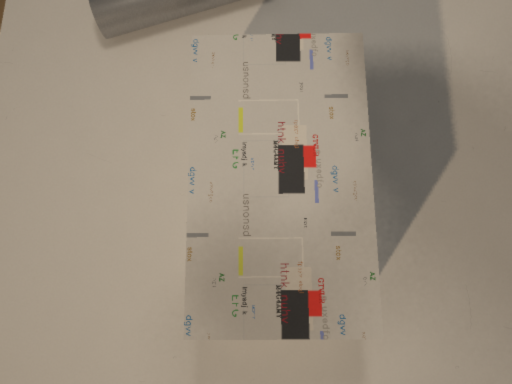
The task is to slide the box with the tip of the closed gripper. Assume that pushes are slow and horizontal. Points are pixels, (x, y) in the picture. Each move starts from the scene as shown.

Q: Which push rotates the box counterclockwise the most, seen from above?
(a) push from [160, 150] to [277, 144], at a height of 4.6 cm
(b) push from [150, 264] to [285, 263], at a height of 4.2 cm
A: (b)

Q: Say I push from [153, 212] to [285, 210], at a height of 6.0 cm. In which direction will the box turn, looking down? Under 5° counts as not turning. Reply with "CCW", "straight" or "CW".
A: CCW

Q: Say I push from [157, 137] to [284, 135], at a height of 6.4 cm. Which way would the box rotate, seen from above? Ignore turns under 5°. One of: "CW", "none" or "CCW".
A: CW

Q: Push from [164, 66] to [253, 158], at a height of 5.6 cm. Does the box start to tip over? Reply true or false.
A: false
